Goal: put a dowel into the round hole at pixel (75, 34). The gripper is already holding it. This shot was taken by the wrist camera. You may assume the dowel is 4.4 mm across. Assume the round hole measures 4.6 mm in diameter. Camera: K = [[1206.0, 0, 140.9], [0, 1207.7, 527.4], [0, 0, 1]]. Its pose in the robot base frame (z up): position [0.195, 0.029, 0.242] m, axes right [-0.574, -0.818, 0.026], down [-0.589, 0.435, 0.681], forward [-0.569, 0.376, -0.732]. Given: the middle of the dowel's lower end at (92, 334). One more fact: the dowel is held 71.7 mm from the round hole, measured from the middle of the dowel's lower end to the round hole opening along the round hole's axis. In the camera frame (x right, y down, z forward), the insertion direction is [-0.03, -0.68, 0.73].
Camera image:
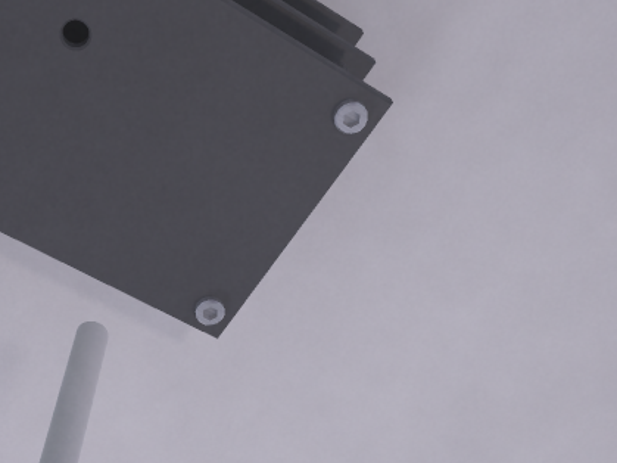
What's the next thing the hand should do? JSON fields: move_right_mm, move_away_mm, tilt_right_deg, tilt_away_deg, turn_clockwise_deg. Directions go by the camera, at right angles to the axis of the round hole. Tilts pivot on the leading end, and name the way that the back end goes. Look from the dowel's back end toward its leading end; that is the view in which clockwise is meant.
{"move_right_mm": -3.4, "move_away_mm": -12.1, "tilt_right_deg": 8, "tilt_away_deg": 2, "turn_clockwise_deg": 0}

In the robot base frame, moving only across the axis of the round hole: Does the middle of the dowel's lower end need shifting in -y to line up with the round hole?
Yes

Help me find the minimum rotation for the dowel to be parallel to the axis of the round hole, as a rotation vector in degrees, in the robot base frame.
[5, -6, 0]

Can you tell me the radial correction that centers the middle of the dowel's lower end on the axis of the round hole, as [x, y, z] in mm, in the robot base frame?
[11.6, -4.8, 0.0]

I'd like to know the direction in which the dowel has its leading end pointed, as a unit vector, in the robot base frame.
[-0.11, -0.08, -0.99]
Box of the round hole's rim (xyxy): [62, 21, 89, 48]
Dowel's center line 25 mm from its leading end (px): (63, 445)
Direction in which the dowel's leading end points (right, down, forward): [0.11, -0.64, 0.76]
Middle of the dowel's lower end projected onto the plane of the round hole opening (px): (93, 105)
